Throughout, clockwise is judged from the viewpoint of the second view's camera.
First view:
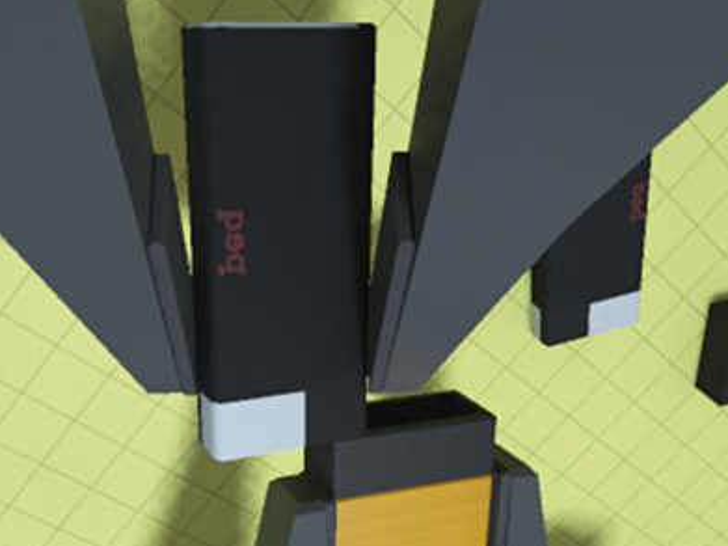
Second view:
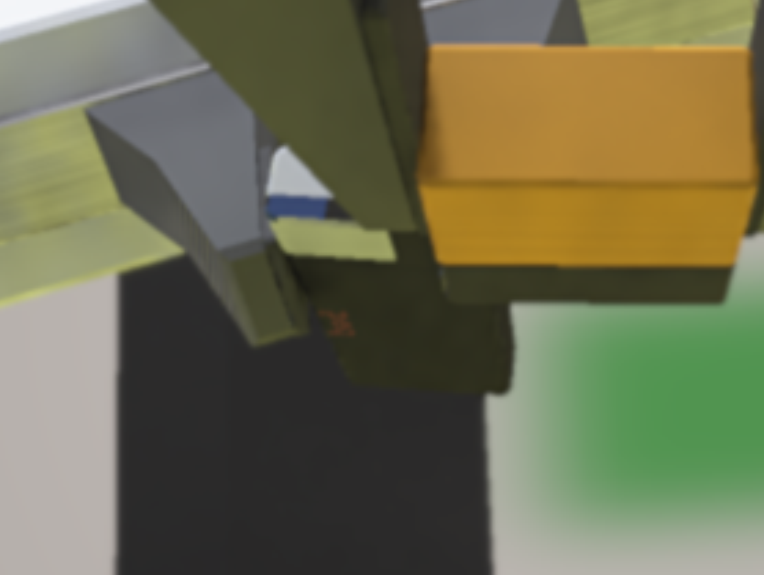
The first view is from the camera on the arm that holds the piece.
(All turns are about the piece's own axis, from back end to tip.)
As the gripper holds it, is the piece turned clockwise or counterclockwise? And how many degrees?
Clockwise, 23°
